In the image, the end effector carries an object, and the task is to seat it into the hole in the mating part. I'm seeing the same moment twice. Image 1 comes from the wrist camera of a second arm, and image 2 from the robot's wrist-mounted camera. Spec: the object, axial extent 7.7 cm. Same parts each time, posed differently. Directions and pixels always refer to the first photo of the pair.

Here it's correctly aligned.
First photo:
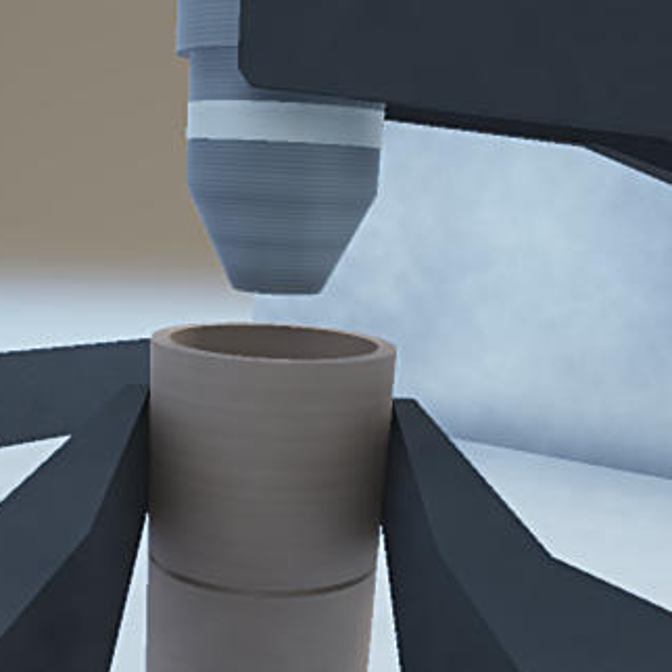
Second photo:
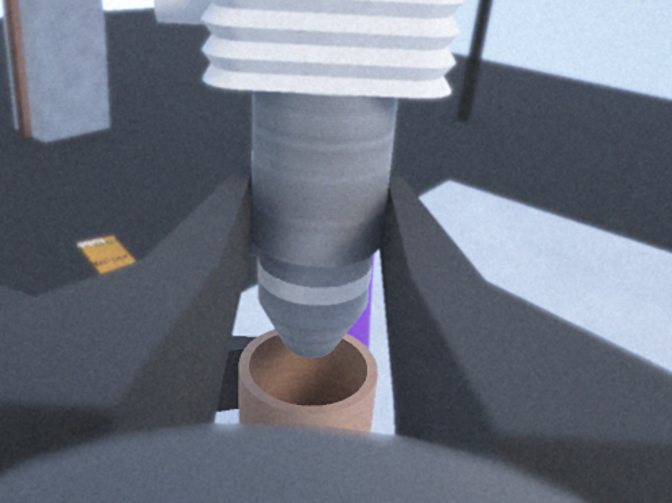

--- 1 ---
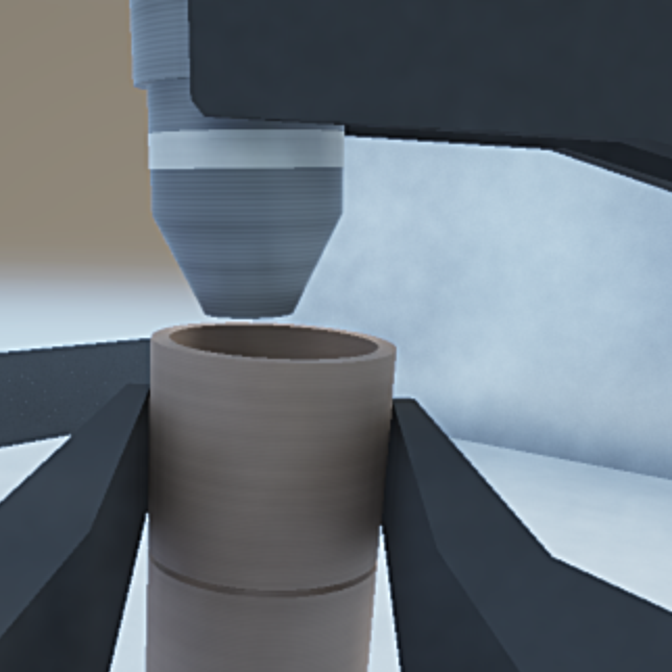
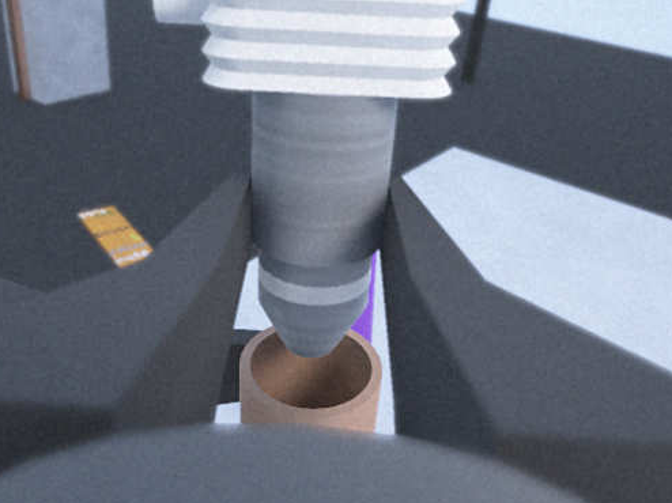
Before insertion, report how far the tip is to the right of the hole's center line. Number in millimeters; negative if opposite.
-3.1

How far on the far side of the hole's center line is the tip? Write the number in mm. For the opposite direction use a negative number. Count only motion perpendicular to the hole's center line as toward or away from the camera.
-0.3

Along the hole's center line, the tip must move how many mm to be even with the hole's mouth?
3.1 mm

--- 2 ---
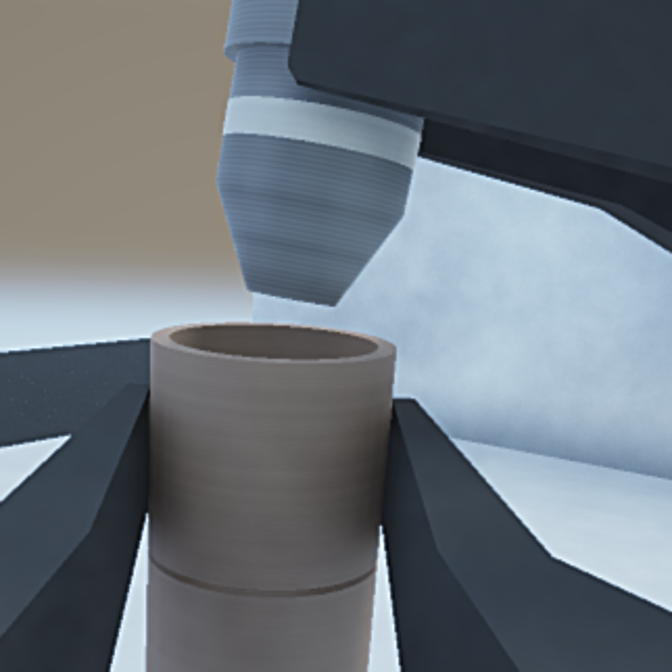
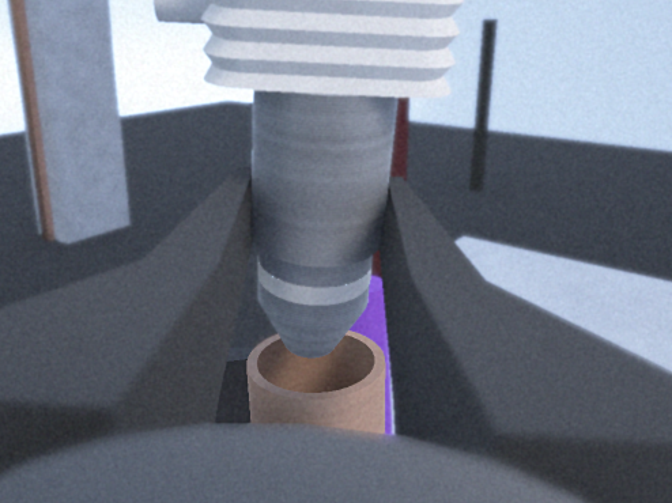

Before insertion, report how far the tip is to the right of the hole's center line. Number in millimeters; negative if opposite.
1.8

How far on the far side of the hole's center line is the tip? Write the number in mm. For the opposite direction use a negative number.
-1.1

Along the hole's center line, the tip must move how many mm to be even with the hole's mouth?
5.2 mm

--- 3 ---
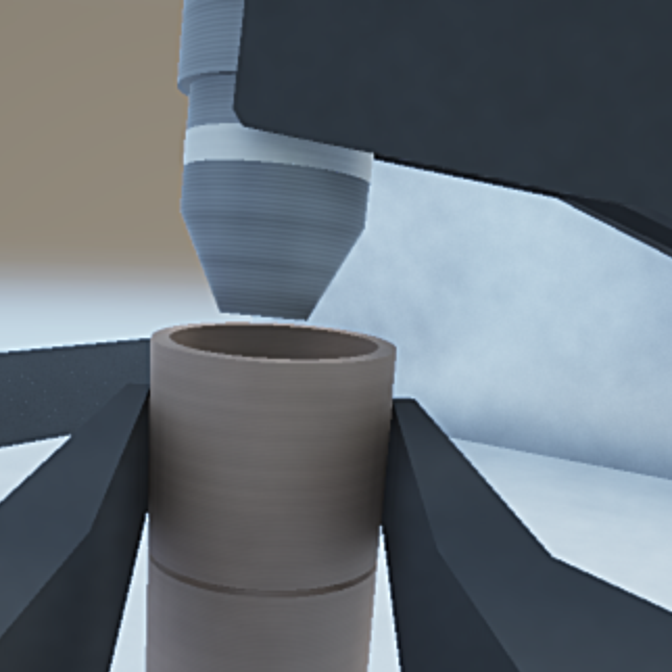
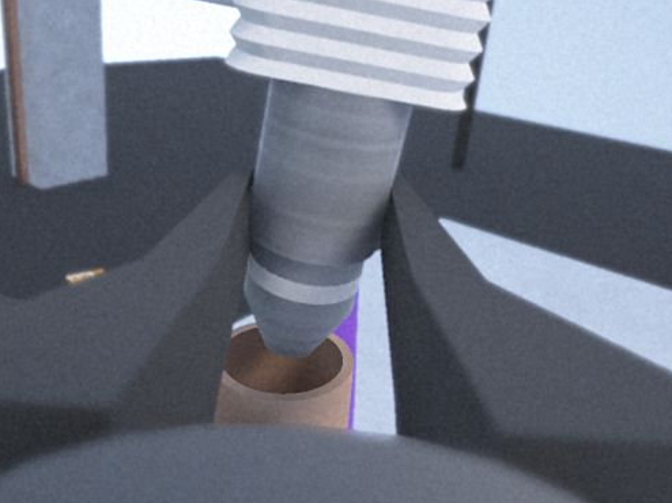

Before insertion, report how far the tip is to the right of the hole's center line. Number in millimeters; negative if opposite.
-1.4

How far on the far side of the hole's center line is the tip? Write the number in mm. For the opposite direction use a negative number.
1.3

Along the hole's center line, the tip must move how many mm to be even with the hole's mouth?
2.6 mm

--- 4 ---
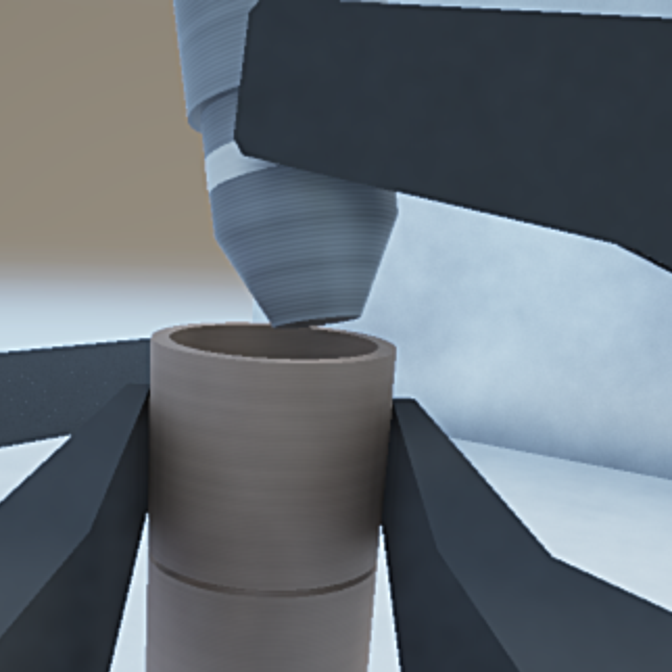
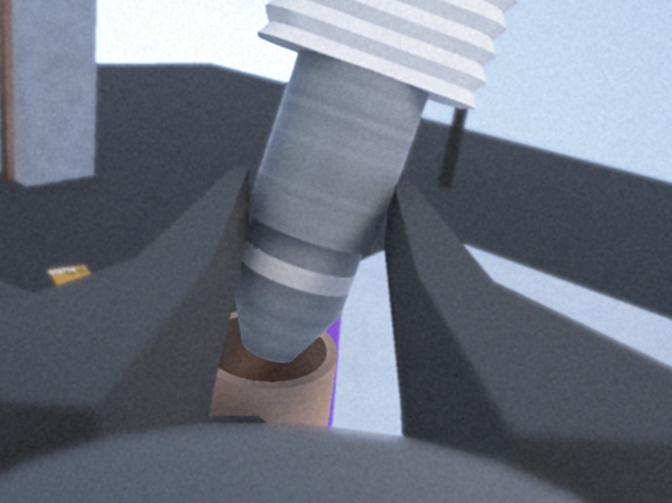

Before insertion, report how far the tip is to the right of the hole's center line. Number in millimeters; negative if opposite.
5.0

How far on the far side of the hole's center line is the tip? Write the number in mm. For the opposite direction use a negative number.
0.7

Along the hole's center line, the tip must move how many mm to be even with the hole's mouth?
2.3 mm

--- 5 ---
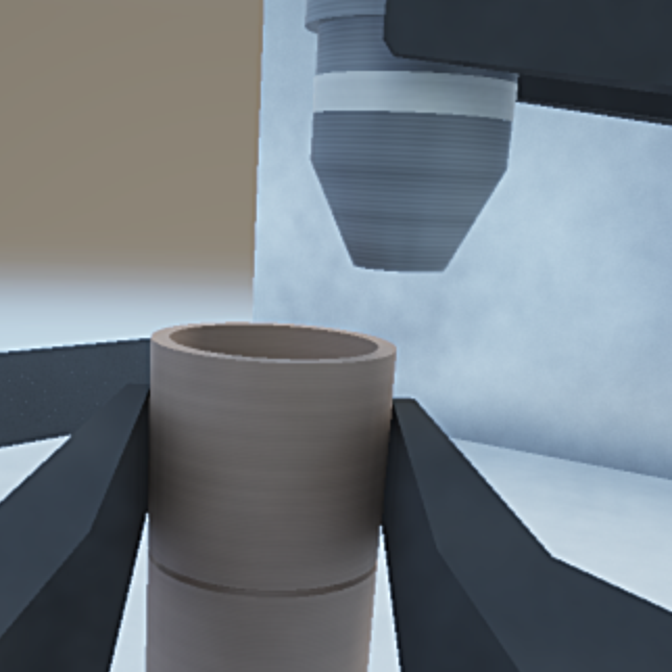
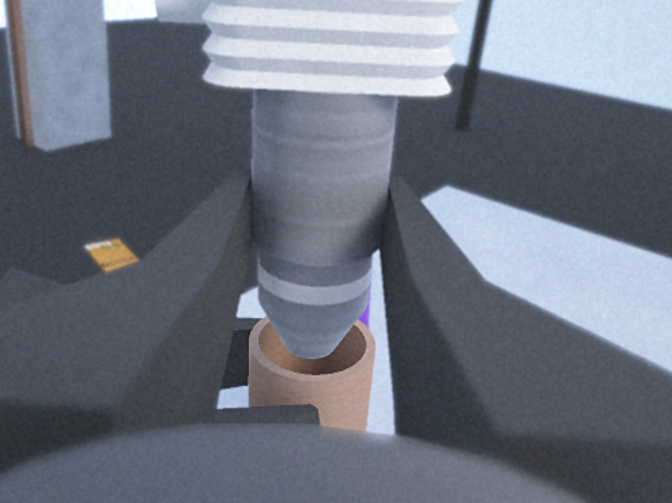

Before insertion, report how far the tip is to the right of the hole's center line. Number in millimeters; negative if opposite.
14.0

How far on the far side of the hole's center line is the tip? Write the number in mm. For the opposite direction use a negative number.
-0.5

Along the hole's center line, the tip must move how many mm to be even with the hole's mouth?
9.4 mm
